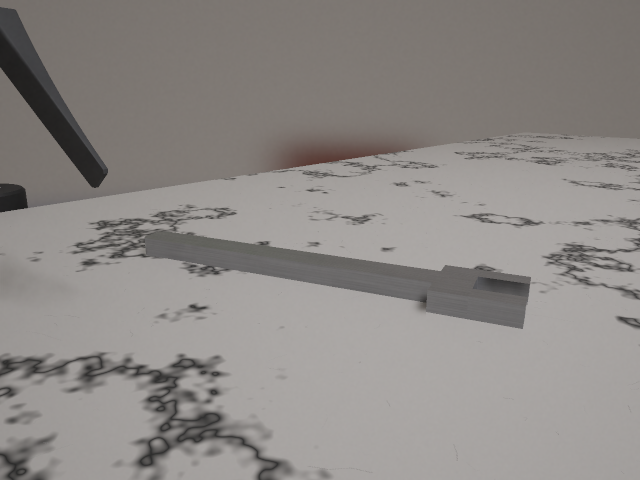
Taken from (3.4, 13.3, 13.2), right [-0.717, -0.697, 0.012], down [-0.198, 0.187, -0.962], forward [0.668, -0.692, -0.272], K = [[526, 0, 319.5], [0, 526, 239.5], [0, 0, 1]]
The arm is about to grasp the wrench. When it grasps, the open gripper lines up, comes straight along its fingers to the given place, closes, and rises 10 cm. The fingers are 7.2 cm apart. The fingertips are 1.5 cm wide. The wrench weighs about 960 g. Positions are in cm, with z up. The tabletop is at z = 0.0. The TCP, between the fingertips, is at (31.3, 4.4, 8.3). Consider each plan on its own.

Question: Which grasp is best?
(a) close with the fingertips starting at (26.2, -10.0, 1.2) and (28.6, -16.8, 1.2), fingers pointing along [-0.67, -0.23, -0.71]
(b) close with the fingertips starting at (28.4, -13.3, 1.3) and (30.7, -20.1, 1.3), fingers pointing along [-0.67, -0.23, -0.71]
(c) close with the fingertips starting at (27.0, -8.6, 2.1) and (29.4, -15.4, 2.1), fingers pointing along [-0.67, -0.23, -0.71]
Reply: (a)

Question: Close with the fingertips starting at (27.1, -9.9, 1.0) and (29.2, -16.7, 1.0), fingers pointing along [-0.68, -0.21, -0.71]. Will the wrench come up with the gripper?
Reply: Yes

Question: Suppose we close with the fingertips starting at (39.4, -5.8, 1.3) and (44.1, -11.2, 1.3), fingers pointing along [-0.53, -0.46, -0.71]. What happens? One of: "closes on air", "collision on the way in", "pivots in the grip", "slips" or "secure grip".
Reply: pivots in the grip

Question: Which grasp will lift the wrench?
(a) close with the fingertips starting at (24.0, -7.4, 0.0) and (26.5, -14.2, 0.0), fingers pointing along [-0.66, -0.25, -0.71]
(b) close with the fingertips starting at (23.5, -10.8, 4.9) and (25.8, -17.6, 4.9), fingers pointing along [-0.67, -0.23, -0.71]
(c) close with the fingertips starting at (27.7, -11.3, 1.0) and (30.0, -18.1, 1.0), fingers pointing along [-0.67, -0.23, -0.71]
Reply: (c)
